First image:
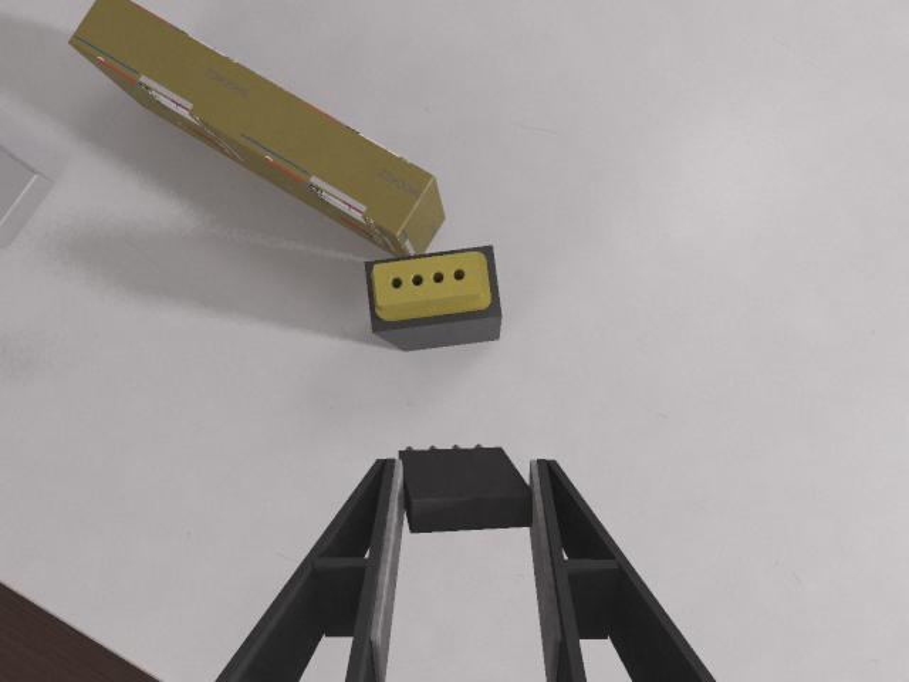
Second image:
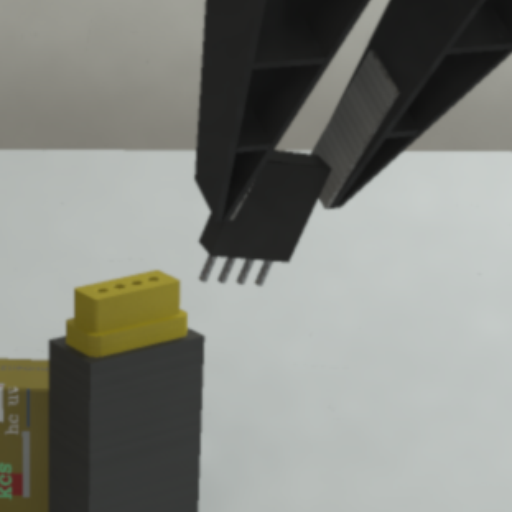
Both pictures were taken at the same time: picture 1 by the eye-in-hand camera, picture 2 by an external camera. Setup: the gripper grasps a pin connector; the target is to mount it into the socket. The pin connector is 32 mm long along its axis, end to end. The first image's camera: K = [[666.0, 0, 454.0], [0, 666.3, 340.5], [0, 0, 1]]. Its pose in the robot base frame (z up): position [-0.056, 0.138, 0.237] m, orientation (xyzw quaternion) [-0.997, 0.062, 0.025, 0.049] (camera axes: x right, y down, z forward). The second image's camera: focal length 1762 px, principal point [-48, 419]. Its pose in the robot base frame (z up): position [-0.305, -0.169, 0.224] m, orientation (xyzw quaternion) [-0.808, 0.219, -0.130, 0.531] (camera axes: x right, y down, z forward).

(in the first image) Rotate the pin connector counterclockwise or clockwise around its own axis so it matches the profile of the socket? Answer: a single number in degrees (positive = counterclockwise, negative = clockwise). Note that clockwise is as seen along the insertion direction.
7
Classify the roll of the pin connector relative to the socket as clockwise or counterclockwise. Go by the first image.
Clockwise
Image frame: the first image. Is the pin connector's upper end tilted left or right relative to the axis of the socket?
Right
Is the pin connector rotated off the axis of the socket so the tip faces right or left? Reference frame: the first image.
Left
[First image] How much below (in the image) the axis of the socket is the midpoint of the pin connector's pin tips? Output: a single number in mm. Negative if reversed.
39.9
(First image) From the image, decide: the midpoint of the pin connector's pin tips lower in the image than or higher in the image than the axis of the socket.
Lower
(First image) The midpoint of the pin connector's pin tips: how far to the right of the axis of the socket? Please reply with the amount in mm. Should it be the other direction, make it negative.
5.0
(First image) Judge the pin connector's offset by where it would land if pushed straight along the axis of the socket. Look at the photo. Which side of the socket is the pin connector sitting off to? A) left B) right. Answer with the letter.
B
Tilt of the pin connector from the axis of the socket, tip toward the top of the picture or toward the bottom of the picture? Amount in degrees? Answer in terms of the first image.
Up, 16°
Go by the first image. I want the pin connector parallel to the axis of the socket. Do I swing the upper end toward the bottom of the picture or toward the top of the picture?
Up
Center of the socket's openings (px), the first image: [427, 278]
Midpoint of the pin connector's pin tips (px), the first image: [444, 449]
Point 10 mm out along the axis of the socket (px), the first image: [423, 270]
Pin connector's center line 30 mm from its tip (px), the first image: [470, 508]
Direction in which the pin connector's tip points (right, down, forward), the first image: [-0.17, -0.18, 0.97]
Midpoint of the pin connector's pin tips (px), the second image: [230, 281]
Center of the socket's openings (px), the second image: [127, 284]
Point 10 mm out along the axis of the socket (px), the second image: [128, 245]
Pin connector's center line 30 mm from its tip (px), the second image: [282, 165]
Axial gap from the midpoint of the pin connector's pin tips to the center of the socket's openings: 12.4 mm
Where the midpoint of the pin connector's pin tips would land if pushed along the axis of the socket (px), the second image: [228, 333]
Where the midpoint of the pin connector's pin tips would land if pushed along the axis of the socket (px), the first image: [448, 446]
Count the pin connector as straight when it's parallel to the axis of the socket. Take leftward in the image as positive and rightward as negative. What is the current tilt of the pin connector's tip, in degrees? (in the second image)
19°
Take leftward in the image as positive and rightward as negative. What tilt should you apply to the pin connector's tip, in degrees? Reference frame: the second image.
-19°
